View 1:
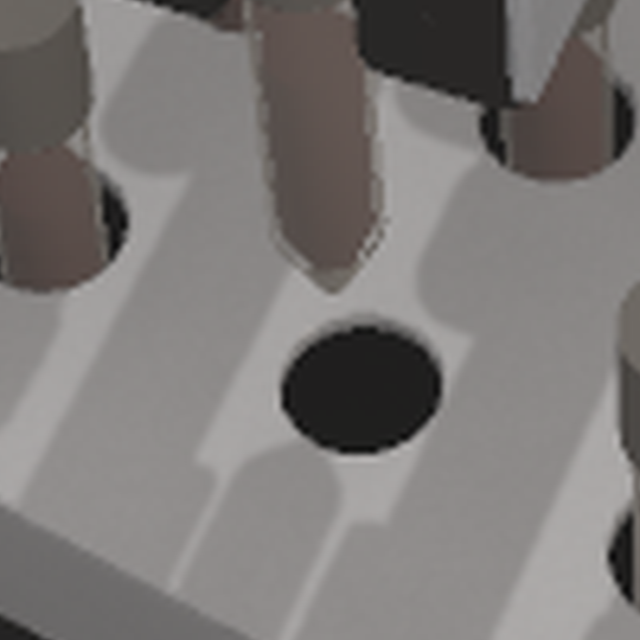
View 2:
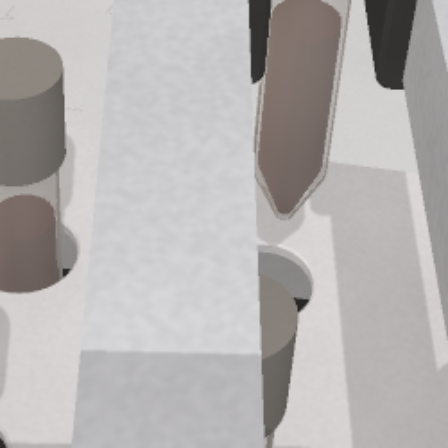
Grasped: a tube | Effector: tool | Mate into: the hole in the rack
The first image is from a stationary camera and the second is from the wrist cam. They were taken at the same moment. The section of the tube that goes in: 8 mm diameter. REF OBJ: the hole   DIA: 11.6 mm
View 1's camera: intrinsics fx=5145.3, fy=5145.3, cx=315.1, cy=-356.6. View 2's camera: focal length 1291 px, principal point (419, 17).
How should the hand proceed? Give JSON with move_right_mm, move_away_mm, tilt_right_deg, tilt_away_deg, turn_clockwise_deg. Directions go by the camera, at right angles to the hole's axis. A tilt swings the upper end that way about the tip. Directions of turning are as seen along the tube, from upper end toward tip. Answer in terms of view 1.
{"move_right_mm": 1.2, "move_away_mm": -0.8, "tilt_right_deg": 0, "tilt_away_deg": 0, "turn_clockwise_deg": 0}
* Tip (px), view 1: (333, 282)
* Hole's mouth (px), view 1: (360, 382)
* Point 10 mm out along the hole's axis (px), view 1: (353, 303)
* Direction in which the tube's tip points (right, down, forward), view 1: [0.06, 0.66, 0.75]
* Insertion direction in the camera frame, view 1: [0.06, 0.66, 0.75]
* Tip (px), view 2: (283, 213)
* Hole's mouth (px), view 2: (262, 281)
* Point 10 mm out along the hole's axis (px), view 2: (269, 221)
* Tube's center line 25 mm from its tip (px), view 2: (304, 37)
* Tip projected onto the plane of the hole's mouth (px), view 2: (276, 282)
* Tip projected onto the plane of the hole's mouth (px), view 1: (342, 374)

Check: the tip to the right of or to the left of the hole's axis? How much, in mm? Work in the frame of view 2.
Right, 1.5 mm
